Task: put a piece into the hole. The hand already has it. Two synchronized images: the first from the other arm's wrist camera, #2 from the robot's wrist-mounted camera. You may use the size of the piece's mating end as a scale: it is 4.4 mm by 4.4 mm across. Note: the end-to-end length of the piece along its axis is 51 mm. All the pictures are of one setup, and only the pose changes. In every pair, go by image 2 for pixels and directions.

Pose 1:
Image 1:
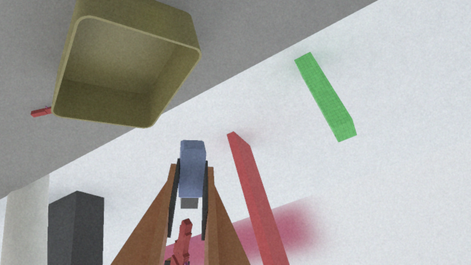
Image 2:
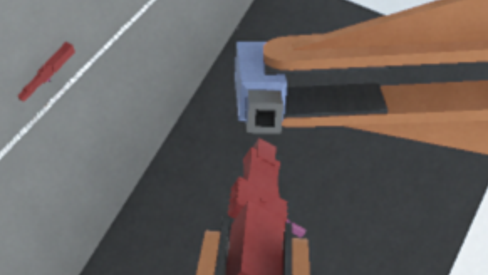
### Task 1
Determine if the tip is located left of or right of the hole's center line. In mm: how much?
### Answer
left, 2 mm
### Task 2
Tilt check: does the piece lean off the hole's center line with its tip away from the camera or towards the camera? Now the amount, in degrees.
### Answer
away, 6 deg
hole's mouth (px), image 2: [265, 118]
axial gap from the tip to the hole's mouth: 13 mm

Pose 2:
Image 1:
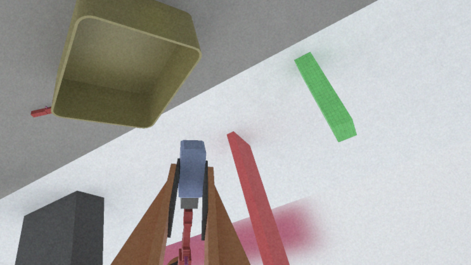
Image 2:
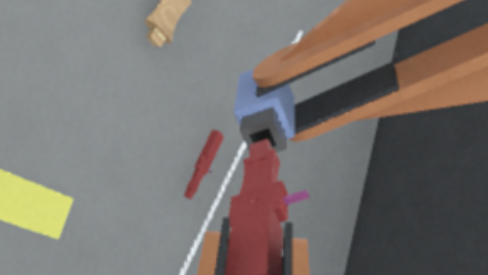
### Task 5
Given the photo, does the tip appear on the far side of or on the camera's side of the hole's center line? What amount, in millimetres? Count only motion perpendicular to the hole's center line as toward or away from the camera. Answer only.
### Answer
0 mm
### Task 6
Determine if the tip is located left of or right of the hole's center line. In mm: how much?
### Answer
0 mm
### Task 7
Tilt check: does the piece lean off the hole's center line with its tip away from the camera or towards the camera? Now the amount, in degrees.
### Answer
0 deg
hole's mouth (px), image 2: [262, 140]
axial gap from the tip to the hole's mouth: 4 mm

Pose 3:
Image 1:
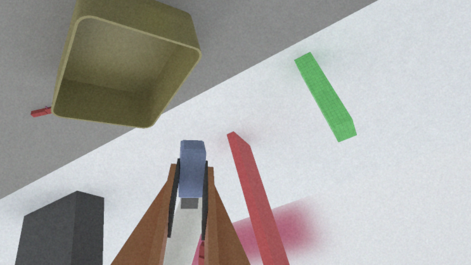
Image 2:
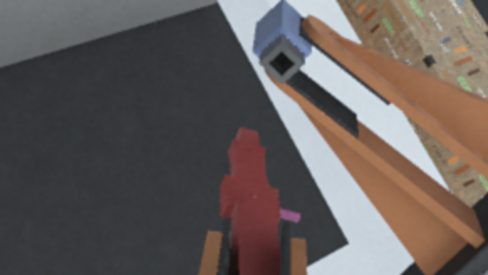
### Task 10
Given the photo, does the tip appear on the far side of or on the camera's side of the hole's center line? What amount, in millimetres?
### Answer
far side, 8 mm
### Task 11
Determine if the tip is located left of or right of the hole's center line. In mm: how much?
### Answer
left, 7 mm
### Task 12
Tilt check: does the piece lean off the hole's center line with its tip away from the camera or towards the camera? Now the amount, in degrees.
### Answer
towards, 4 deg
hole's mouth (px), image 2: [281, 63]
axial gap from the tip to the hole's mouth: 27 mm

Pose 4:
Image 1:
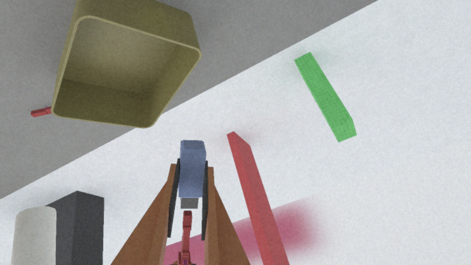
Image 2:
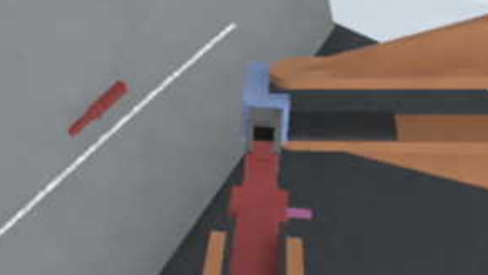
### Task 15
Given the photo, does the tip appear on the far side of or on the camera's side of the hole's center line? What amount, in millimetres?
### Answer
0 mm
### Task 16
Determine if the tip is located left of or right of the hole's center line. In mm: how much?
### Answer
0 mm
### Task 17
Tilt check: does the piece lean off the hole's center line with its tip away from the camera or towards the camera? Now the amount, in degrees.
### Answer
0 deg
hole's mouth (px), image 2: [263, 136]
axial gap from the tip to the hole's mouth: 6 mm

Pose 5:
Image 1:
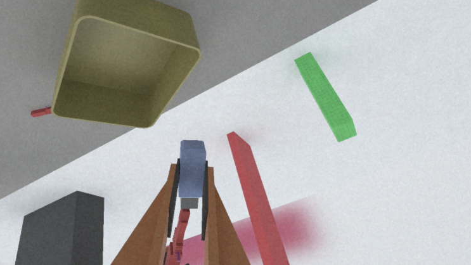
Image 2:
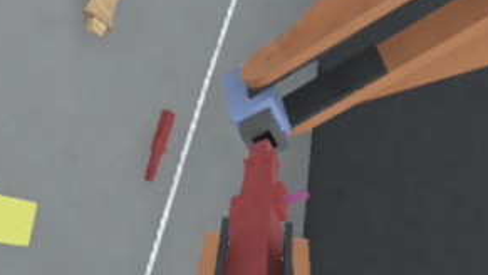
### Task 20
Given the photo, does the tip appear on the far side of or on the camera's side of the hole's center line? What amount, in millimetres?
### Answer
camera's side, 1 mm
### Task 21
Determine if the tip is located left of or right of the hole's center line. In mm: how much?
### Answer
left, 1 mm
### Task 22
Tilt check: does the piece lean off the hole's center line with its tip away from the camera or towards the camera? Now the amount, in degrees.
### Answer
away, 5 deg
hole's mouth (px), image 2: [264, 142]
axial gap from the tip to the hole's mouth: 4 mm
